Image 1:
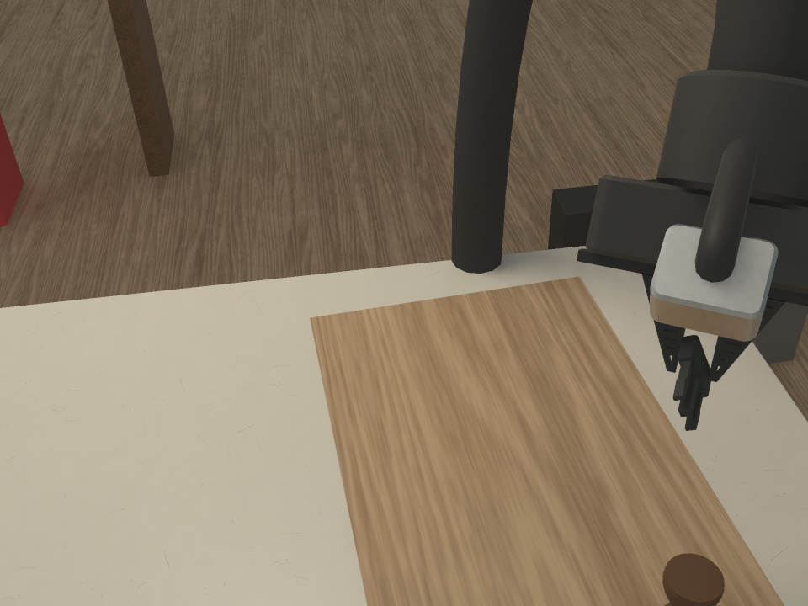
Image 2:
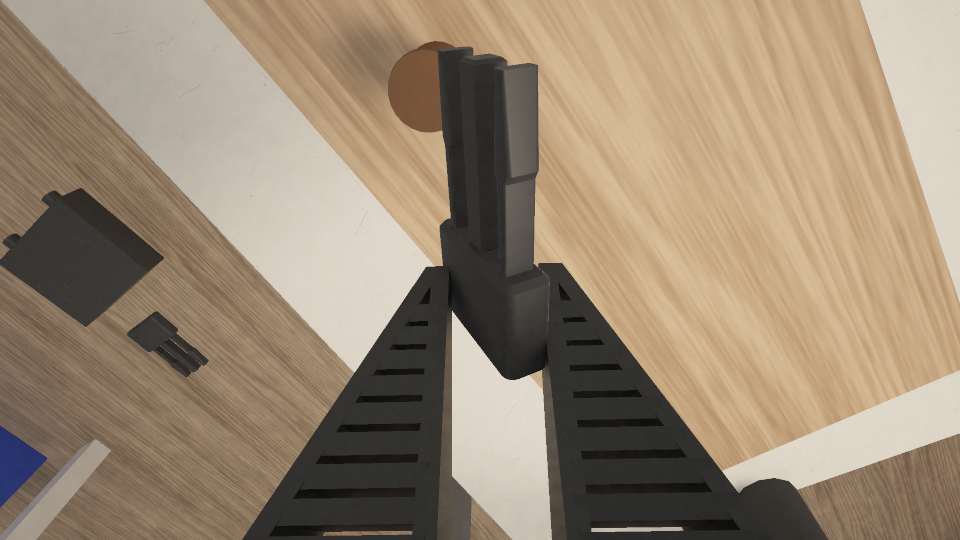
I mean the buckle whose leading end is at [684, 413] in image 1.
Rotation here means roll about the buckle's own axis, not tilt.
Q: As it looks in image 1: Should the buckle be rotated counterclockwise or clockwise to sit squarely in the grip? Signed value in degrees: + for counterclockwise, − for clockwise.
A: -27
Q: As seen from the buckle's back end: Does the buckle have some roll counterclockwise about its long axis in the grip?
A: No
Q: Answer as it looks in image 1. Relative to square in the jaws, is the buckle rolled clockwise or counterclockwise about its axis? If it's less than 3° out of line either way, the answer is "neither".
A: Counterclockwise
